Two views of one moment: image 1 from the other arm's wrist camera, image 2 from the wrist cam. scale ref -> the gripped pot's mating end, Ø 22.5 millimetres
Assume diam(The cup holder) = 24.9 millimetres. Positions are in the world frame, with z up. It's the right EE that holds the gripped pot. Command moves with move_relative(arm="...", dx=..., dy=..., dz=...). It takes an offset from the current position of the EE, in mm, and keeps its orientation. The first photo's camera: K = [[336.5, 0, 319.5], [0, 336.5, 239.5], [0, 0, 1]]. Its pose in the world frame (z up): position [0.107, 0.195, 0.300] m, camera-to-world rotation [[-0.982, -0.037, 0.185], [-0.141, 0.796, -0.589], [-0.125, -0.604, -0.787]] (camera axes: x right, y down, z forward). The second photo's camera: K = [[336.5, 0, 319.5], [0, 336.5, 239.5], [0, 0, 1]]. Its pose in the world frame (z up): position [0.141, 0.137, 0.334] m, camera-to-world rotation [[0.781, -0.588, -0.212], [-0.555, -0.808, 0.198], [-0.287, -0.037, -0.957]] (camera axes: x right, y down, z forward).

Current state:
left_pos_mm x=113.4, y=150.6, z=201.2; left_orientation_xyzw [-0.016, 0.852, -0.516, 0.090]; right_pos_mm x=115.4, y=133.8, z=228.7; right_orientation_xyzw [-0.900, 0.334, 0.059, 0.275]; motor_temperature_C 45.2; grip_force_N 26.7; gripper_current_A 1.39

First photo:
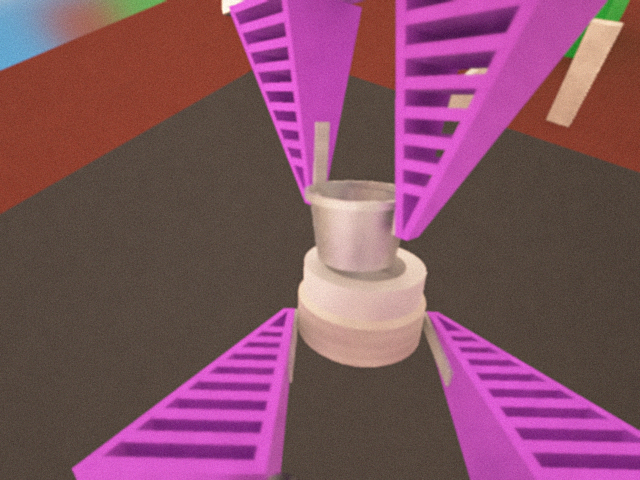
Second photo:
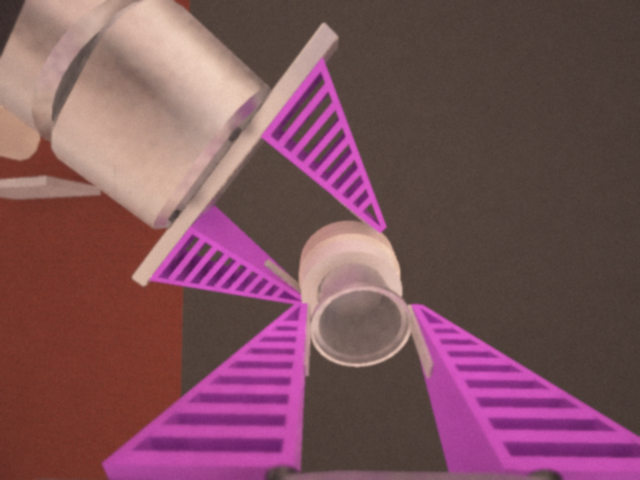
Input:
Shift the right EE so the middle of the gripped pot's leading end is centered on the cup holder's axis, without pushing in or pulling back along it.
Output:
move_relative(arm="right", dx=-2.5, dy=-2.3, dz=-1.7)
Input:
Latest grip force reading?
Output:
26.7 N
